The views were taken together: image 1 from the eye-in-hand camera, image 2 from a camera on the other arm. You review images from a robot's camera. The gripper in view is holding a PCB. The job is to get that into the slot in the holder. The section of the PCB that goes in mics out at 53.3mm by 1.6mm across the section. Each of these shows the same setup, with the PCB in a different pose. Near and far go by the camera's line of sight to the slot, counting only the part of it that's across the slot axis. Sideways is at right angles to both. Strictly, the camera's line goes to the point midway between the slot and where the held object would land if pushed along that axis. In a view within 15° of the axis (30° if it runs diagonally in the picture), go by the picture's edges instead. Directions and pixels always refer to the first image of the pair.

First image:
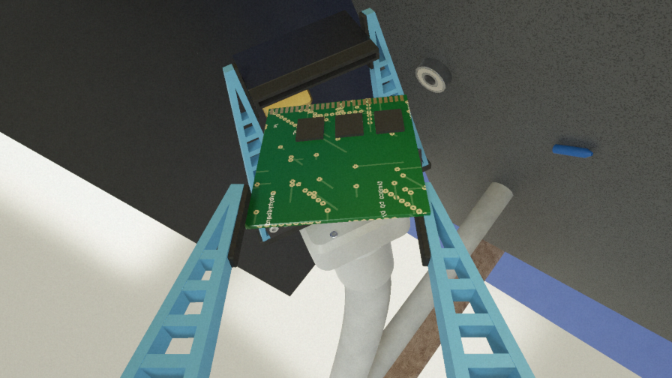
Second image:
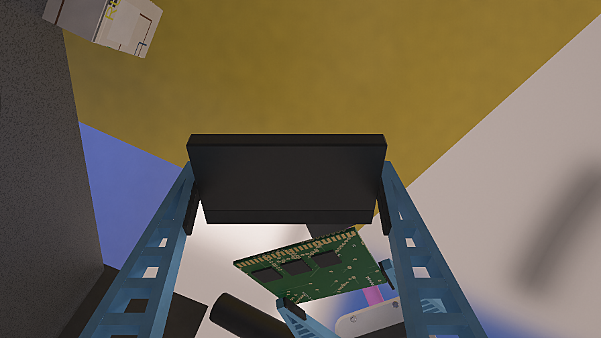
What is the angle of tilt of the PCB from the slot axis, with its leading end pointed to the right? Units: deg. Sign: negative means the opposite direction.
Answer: +19.2
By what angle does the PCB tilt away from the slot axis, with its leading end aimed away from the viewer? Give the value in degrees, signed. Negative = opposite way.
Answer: +16.5
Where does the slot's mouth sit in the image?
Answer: (318, 79)
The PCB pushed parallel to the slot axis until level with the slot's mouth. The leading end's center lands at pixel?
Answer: (317, 74)

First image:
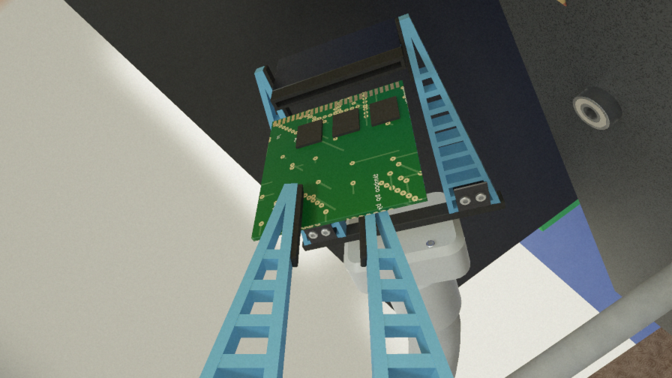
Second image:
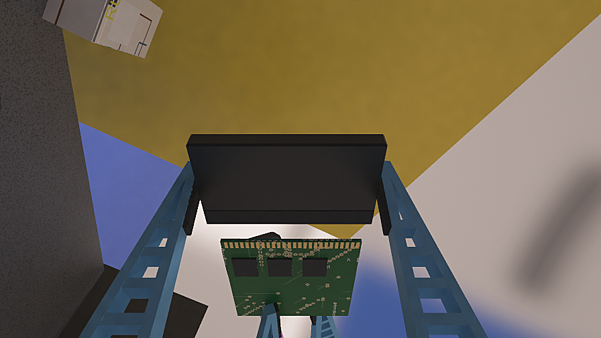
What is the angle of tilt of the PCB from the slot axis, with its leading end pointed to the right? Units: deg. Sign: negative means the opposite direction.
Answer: -0.1
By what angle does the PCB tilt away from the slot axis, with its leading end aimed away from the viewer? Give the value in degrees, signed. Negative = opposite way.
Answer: 0.0
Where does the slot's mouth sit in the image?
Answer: (335, 85)
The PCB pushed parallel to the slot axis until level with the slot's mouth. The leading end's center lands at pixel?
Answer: (335, 85)
